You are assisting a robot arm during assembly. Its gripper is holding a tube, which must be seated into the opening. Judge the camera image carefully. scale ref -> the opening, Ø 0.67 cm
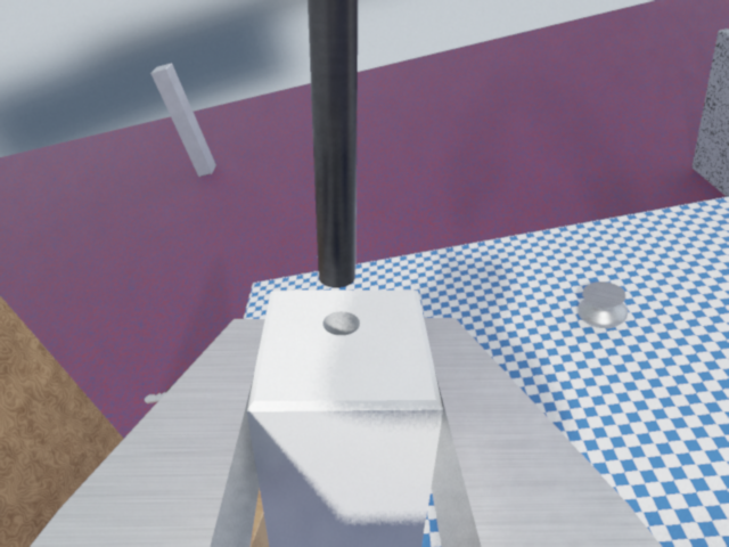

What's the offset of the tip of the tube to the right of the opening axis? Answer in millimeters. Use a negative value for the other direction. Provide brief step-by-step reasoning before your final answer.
Tip at (336, 277), opening at (341, 323)
Gap along the axis ≈ 7.4 mm
Pushed straight in, it lands at (337, 310)
Its miss has a component of 3.6 px to the left
Scale that way ≈ 5.55 px/mm
Offset = 3.6 / 5.55 = 0.6 mm
Final answer: -0.6
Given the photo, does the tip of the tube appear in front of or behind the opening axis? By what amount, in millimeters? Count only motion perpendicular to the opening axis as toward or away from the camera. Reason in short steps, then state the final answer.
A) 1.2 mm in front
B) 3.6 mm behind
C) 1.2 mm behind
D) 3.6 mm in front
Tip at (336, 277), opening at (341, 323)
Gap along the axis ≈ 7.4 mm
Pushed straight in, it lands at (337, 310)
Its miss has a component of 12.7 px away from the viewer
Scale that way ≈ 3.52 px/mm
Offset = 12.7 / 3.52 = 3.6 mm
Final answer: B
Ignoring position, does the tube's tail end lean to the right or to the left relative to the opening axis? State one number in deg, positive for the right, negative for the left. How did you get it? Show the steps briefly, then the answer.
Tip at (336, 277)
30 mm back along its center line: (334, 103)
If it were straight, that would be at (334, 103)
The difference has a component of 0.0 px to the right
At about 7.05 px/mm, that's 0.0 / 7.05 = 0.0 mm
Its tail end leans asin(0.0 / 30) = 0° that way
Final answer: 0
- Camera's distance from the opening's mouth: 8.9 cm
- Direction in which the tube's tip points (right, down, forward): [0.00, 0.83, 0.55]
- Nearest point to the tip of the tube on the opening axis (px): (340, 289)
